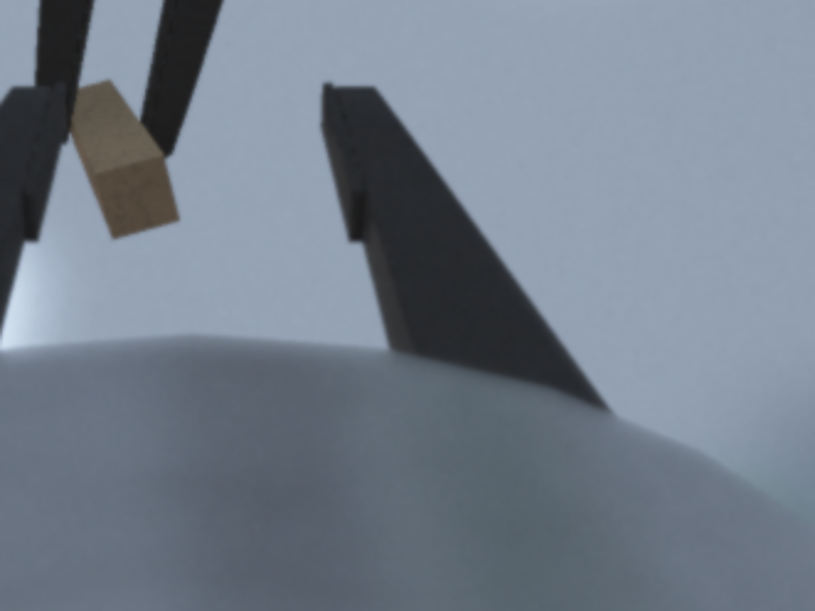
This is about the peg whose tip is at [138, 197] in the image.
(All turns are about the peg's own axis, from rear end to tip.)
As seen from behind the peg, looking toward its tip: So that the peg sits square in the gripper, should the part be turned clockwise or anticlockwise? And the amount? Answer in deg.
anticlockwise, 25°
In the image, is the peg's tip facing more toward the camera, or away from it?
toward
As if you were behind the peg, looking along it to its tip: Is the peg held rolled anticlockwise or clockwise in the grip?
clockwise
